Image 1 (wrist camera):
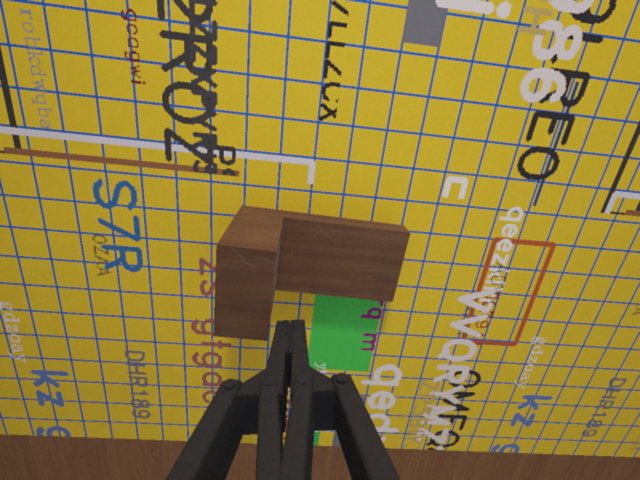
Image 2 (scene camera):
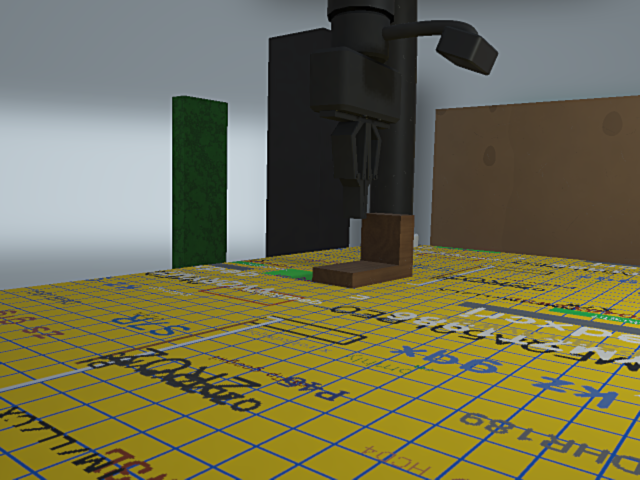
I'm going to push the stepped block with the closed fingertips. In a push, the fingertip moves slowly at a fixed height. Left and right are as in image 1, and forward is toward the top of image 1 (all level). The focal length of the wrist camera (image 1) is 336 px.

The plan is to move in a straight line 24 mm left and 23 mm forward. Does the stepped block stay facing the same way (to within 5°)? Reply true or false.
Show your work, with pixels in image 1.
The push goes from (291, 336) to (241, 299).
In image 1, it goes mostly left.
The center of mass is at (290, 262). Projected to the push's height, it's at (287, 294).
The push's line passes below the center of mass.
Pushing left, below the center of mass, turns it clockwise.
Answer: false

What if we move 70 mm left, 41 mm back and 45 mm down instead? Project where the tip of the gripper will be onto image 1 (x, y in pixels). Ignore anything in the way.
(192, 347)

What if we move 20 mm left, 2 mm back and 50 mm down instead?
(264, 291)

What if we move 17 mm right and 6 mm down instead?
(323, 328)
